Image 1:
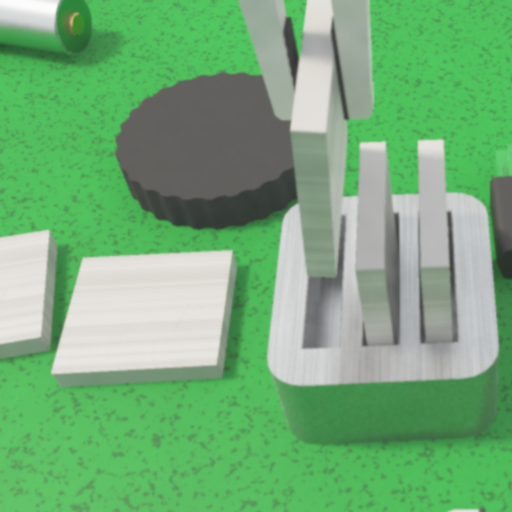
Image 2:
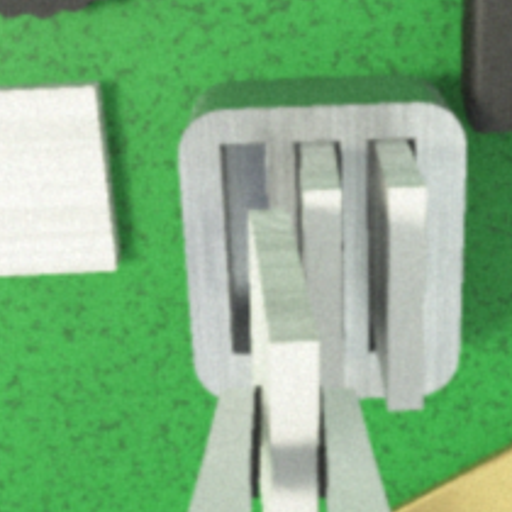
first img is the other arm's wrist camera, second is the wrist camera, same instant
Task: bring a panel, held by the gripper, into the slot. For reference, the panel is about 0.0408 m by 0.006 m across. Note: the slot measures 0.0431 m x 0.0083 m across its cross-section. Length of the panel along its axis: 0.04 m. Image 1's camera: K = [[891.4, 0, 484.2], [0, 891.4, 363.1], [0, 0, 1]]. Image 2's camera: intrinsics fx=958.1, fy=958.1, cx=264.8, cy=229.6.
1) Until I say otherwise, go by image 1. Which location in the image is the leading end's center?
(328, 203)

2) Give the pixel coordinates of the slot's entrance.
(325, 277)

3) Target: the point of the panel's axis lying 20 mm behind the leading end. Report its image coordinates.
(323, 135)

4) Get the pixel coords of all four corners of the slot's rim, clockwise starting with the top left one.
(313, 215), (345, 214), (338, 346), (302, 348)

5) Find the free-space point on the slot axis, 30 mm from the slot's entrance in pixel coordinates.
(305, 183)

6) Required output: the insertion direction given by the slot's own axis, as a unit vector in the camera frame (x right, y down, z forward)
[0.00, 0.60, 0.80]

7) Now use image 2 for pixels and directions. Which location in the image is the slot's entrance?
(248, 254)

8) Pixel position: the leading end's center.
(269, 321)

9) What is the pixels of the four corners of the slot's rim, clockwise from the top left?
(219, 145), (265, 144), (274, 354), (232, 355)

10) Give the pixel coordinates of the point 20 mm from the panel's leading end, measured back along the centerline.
(280, 390)

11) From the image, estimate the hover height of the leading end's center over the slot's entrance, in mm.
25.3

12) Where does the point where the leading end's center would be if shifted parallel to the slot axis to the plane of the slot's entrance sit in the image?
(271, 261)

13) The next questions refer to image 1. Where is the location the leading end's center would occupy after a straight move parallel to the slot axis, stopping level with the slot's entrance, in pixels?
(343, 281)

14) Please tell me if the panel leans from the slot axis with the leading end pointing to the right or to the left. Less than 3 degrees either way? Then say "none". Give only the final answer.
left

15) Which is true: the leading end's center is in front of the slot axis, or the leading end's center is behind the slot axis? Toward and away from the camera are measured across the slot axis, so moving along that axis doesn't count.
in front

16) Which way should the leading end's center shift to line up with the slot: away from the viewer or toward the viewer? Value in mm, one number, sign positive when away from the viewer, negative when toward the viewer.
2.4

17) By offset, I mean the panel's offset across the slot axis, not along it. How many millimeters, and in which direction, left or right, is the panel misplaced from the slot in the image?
4.0 mm, right

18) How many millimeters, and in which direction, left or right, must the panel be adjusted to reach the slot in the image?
4.0 mm, left

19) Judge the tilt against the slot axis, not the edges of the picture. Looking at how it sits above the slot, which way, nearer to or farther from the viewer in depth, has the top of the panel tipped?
Toward the viewer
